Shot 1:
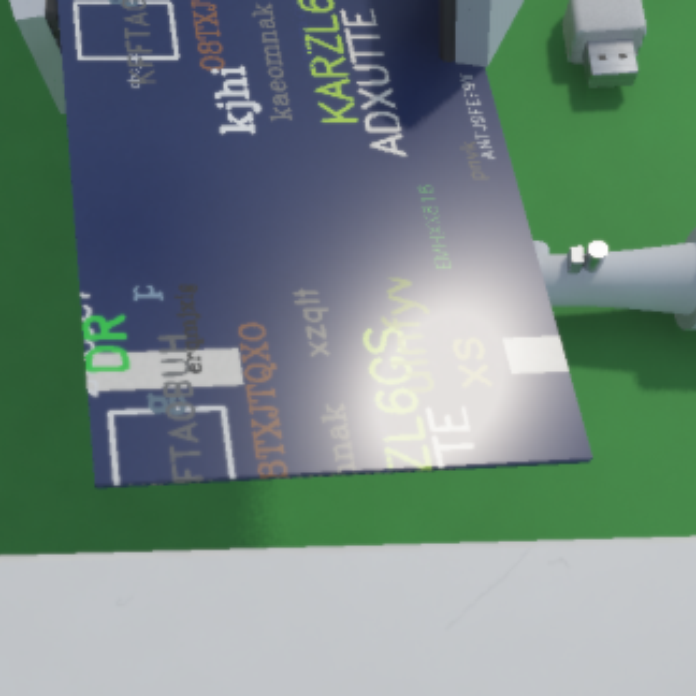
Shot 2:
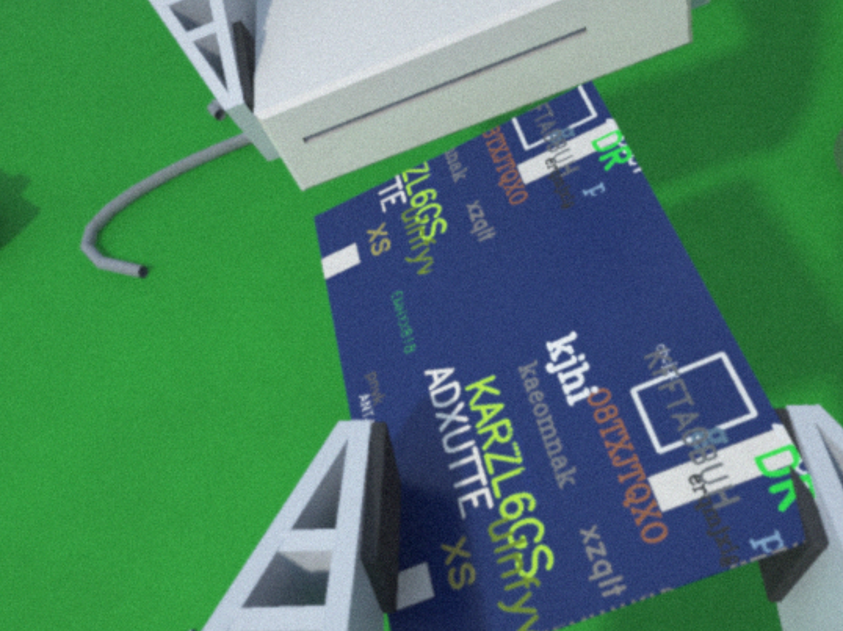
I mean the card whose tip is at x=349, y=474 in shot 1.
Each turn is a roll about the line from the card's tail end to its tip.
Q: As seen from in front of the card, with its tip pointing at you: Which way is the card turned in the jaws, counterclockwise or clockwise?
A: Clockwise
